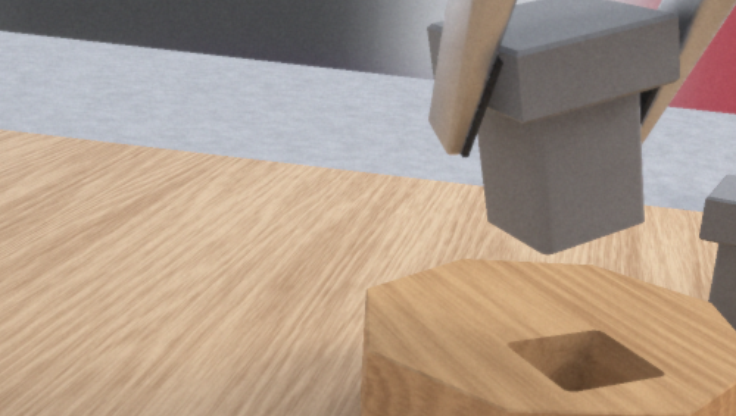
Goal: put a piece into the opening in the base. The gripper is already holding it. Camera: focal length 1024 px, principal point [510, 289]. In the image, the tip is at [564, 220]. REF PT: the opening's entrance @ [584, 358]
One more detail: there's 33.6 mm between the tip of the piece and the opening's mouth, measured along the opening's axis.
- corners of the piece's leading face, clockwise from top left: [483, 219], [580, 188], [648, 221], [546, 256]
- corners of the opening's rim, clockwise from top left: [503, 343], [599, 329], [669, 375], [567, 393]
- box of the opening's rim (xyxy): [503, 329, 669, 393]
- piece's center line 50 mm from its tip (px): [549, 30]
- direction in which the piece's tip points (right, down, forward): [0.10, 0.89, 0.45]
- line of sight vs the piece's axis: 66.7 degrees
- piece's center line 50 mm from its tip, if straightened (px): [588, 26]
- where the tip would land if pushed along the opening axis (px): [550, 336]
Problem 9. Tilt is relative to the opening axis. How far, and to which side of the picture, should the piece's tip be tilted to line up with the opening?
10.5° to the left
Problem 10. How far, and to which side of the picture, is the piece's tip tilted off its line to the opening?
10.5° to the right
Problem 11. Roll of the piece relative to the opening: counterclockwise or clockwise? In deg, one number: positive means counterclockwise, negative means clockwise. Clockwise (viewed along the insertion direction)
0.0
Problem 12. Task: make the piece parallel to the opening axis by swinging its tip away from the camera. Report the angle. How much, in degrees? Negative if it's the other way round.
-7.9
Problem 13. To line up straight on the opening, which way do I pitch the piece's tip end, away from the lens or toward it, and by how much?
Toward the lens, 7.9°
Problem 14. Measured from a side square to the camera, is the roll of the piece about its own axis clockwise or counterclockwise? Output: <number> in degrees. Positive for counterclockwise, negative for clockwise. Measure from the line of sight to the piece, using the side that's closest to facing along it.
31.4
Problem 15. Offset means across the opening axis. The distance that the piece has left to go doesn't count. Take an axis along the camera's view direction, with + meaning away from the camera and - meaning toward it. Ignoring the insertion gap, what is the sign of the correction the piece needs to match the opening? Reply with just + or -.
-
